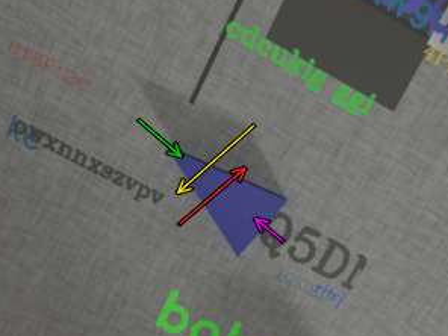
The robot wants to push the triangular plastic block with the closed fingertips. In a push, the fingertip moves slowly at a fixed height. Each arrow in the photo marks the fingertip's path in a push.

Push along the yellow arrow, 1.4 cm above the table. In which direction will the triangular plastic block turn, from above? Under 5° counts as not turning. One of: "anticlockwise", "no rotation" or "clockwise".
anticlockwise
